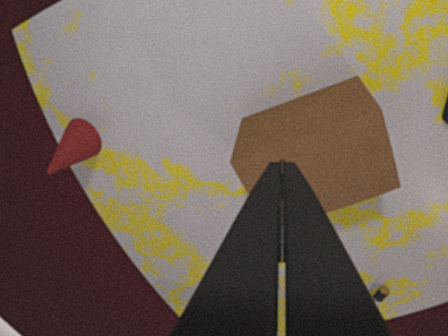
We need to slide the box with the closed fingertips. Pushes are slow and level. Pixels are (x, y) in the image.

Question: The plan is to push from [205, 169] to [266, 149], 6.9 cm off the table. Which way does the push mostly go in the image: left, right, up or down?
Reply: right

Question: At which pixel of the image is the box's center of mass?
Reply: [315, 151]

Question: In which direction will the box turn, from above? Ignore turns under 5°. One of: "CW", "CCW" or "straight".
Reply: CW
